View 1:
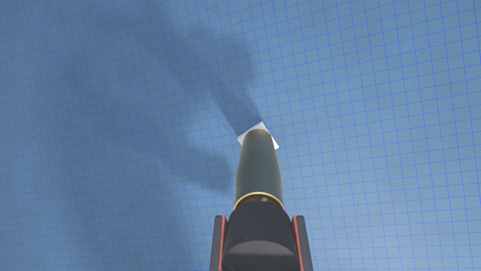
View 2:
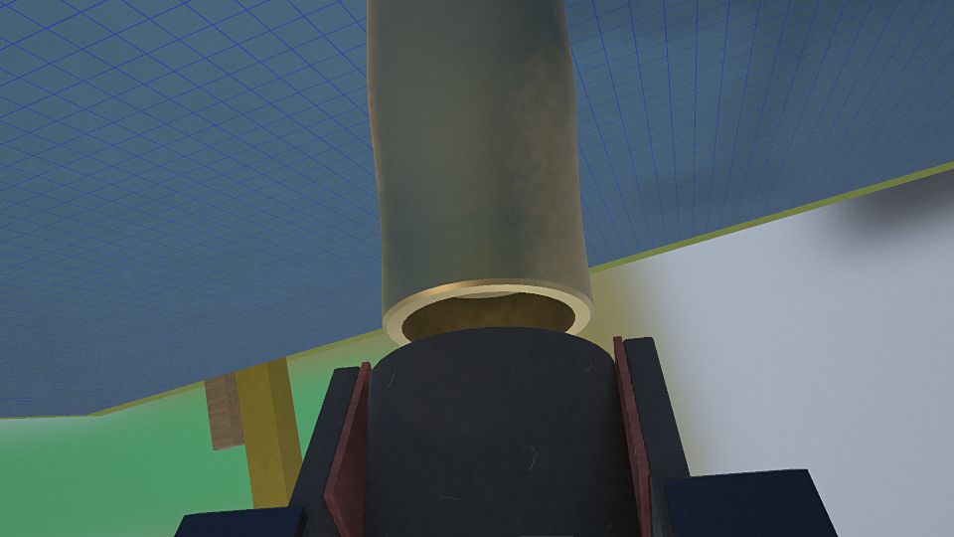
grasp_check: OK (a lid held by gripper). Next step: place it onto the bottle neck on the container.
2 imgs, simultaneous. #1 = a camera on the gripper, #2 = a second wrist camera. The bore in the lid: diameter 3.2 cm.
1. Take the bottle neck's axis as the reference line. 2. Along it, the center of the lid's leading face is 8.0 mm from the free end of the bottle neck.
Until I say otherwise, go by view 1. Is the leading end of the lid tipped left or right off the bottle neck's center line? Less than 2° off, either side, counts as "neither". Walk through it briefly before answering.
Leading end at (259, 225)
20 mm back along its center line: (259, 259)
If it were straight, that would be at (259, 256)
The difference has a component of 0.3 px right
At about 2.18 px/mm, that's 0.3 / 2.18 = 0.1 mm
Its tail end leans asin(0.1 / 20) = 0° that way
Answer: neither
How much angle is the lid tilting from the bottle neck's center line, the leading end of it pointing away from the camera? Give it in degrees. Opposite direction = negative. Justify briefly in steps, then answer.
Leading end at (259, 225)
20 mm back along its center line: (259, 259)
If it were straight, that would be at (259, 256)
The difference has a component of 3.2 px farther from the camera
At about 1.68 px/mm, that's 3.2 / 1.68 = 1.9 mm
Its tail end leans asin(1.9 / 20) = 5° that way, so its leading end points closer to the camera
Answer: -5
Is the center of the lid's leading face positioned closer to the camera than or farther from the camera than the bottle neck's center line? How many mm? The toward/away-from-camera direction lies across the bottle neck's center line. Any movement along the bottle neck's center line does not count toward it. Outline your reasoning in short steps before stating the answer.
View 1: leading end at (259, 225), bottle neck at (258, 215)
View 2: leading end at (492, 379), bottle neck at (488, 326)
Let g be the gap along the axis, d the offset away from view 1's camera, and s the offset to the right in view 1
s ≈ 0.0 mm
In view 1 it looks 5.0 mm out along the axis: 0.63 g + 0.78 d = 5.0
In view 2 it looks 7.5 mm out along the axis: 0.94 g - 0.35 d + 0.04 s = 7.5
Solving: g = 8.0 mm, d = 0.0 mm
Answer: 0.0 mm
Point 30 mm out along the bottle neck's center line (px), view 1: (259, 260)
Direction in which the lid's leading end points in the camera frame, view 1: [0.07, -0.39, 0.92]
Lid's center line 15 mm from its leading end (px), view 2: (498, 486)
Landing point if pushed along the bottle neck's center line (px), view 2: (488, 326)
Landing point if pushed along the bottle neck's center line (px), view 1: (259, 215)
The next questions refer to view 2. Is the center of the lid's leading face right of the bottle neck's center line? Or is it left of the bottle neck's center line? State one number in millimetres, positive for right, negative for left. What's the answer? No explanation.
0.0
